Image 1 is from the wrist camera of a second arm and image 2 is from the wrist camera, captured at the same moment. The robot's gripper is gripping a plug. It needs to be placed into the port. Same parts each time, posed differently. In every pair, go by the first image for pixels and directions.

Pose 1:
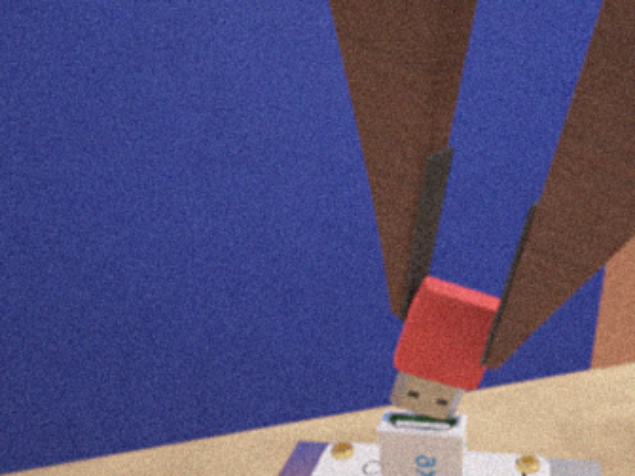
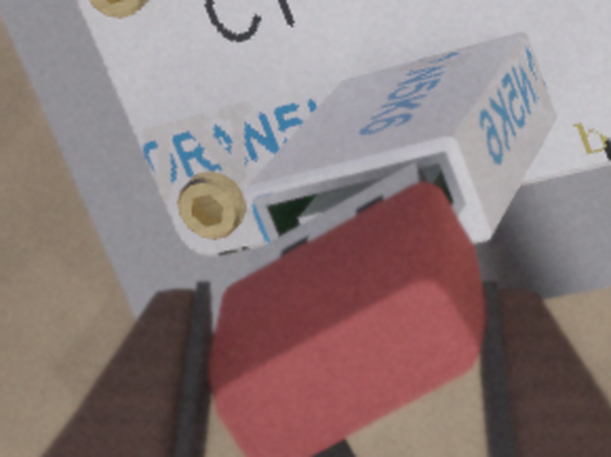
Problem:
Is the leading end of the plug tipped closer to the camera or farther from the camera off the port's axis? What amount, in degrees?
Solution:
Farther, 3°
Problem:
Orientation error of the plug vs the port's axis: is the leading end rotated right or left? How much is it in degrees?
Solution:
Left, 19°
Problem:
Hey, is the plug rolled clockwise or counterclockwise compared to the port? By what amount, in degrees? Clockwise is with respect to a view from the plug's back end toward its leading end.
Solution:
Counterclockwise, 10°
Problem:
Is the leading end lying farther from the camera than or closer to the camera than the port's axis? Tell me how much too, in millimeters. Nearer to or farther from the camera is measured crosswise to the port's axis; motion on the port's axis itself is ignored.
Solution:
Farther, 0.1 mm
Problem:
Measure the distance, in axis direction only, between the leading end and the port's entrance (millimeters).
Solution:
3.0 mm

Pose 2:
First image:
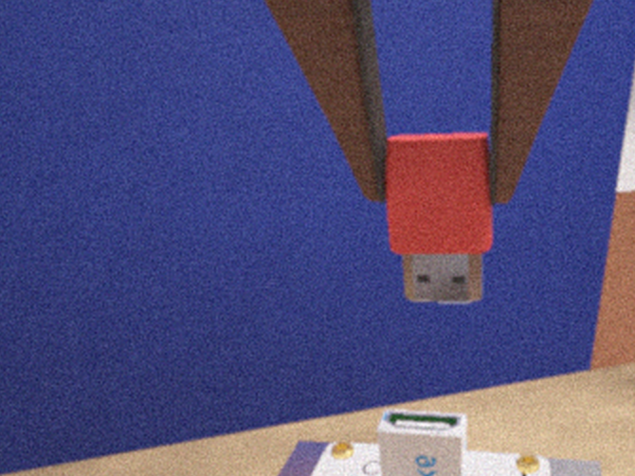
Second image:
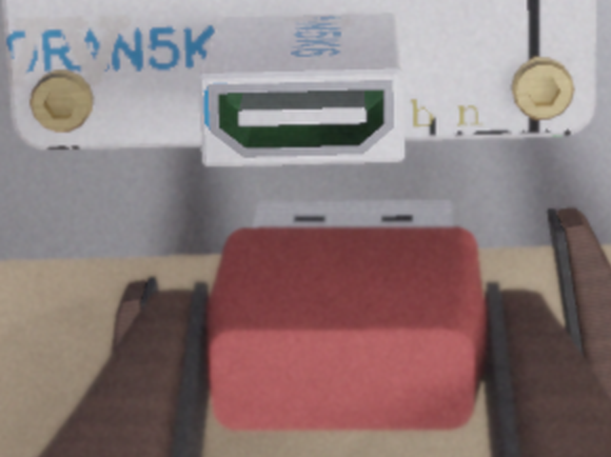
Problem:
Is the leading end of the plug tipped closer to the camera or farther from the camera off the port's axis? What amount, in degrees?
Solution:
0°
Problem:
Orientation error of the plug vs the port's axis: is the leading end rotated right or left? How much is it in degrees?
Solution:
Right, 2°
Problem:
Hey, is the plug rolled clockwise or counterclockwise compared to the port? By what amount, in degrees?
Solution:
Clockwise, 1°
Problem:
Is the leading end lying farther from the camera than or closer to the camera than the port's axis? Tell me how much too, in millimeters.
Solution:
Closer, 1.4 mm
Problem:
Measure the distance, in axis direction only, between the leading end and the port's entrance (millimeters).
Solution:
27.4 mm
